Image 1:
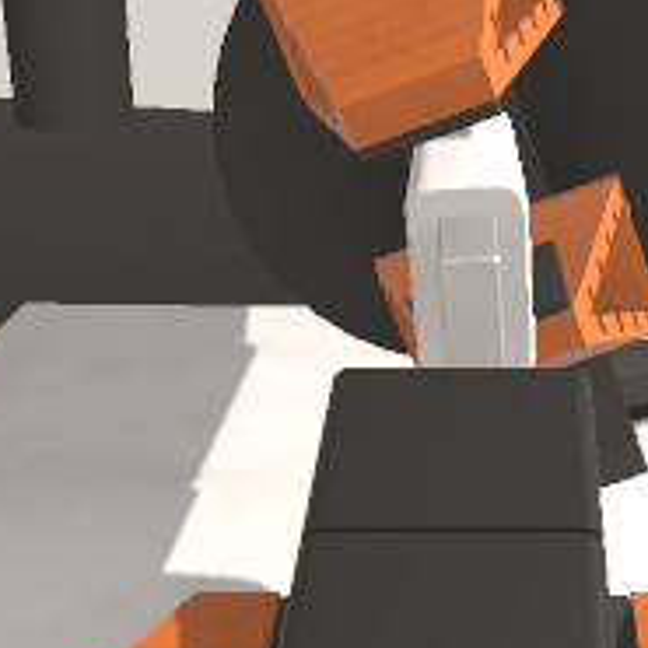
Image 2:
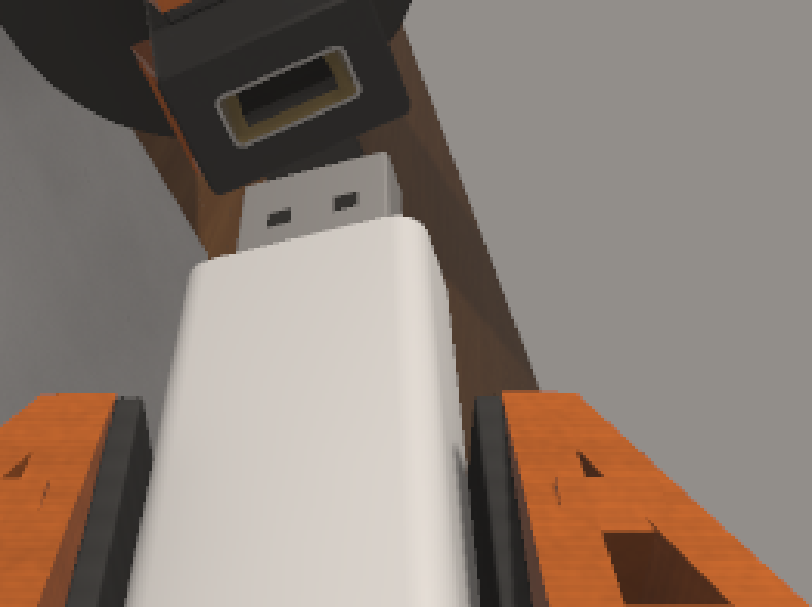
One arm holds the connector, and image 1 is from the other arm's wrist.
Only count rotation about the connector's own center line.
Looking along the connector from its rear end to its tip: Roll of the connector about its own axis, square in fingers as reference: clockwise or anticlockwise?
Anticlockwise

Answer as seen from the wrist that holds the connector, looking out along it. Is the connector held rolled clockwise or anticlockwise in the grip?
Anticlockwise

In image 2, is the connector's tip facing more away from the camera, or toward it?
Away

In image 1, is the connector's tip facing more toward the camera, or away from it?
Toward
